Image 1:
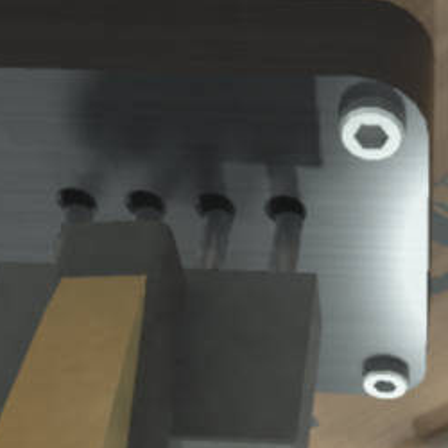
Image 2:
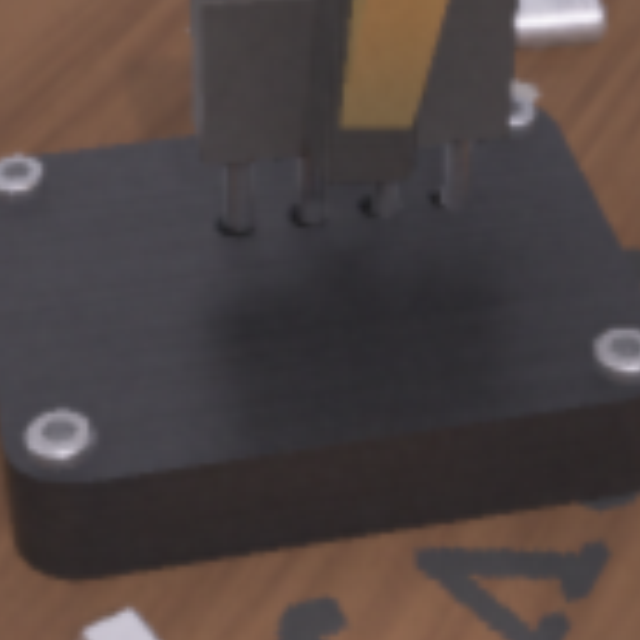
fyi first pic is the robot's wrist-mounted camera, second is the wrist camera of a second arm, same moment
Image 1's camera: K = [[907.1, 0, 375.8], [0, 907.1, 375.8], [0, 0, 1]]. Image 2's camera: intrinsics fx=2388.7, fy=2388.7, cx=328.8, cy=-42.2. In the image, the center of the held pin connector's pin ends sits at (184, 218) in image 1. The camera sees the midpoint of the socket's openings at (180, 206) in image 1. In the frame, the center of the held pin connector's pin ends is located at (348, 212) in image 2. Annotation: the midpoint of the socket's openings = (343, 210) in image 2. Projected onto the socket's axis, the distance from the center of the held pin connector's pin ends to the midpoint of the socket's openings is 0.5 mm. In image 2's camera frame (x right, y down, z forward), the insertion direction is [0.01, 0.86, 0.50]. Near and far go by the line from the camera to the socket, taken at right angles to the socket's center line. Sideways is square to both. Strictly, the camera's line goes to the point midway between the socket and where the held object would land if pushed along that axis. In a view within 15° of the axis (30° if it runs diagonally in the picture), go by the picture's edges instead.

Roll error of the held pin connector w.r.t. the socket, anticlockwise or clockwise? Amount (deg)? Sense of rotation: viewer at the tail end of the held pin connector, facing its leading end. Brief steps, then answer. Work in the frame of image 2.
Across its leading end, its midline runs from (227, 223) to (467, 200)
Matched to the socket, that would run from (228, 225) to (466, 199)
So it's rolled about 2° clockwise
So: Clockwise, 2°
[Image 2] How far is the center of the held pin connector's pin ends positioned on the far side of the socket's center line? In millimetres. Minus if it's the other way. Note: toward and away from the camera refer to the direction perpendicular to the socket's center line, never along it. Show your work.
Image 2: leading end at (348, 212), socket at (343, 210)
Image 1: leading end at (184, 218), socket at (180, 206)
Let g be the gap along the axis, d the offset away from image 2's camera, and s the offset to the right in image 2
s ≈ 0.5 mm
In image 2 it looks -0.2 mm out along the axis: 0.81 g + 0.59 d = -0.2
In image 1 it looks 1.1 mm out along the axis: 0.75 g - 0.65 d - 0.13 s = 1.1
Solving: g = 0.6 mm, d = -1.1 mm
So: -1.1
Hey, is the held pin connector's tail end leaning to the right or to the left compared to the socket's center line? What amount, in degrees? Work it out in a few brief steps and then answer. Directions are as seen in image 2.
Leading end at (348, 212)
10 mm back along its center line: (350, 136)
If it were straight, that would be at (347, 136)
The difference has a component of 2.7 px to the right
At about 9.29 px/mm, that's 2.7 / 9.29 = 0.3 mm
Its tail end leans asin(0.3 / 10) = 2° that way, so its leading end points to the left
So: Right, 2°
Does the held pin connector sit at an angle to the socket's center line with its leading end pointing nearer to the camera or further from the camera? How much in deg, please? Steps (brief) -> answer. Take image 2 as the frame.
If it were straight, the held pin connector would be seen about 54° from end-on
It's seen about 54° from end-on
Its tail end leans 54 - 54 = 0°
So: 0°
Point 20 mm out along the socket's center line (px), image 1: (138, 350)
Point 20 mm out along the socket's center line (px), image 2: (341, 57)
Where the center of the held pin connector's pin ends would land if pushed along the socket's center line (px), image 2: (348, 216)
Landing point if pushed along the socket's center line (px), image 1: (185, 214)
